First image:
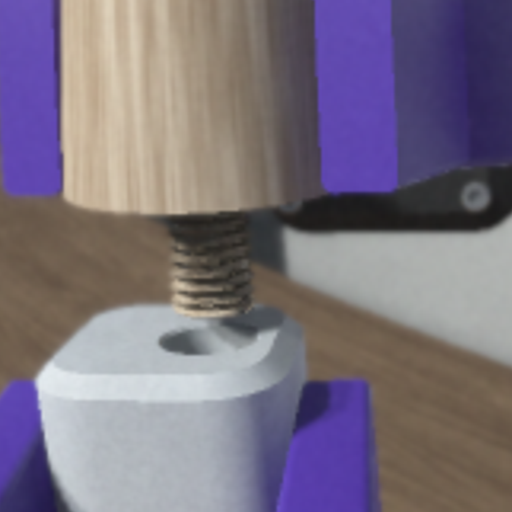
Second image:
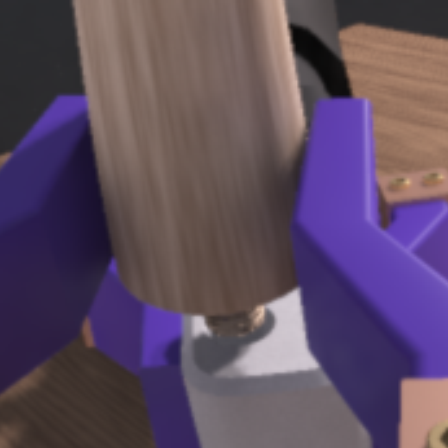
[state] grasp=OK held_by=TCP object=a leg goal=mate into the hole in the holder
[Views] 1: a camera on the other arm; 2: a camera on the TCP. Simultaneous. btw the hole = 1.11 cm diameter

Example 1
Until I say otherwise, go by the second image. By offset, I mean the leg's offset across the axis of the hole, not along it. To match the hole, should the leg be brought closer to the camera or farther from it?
Farther
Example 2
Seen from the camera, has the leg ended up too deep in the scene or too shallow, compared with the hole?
Too shallow
